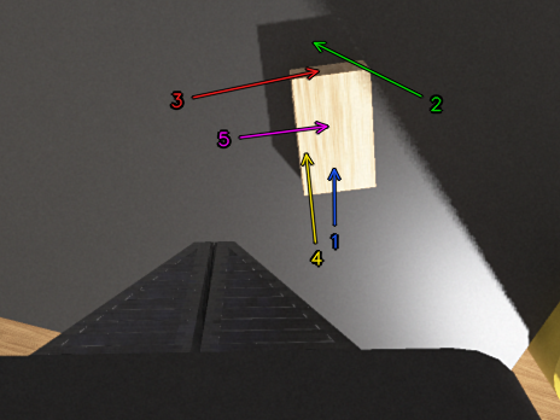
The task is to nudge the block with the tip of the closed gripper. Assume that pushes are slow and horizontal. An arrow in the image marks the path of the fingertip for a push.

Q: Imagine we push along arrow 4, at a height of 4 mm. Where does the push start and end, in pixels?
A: From [315, 242] to [306, 154]

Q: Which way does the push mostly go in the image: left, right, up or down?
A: up

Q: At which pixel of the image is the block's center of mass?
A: [333, 128]

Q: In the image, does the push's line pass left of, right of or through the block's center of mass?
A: Left of it

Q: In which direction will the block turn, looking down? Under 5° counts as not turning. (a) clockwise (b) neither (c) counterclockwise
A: a
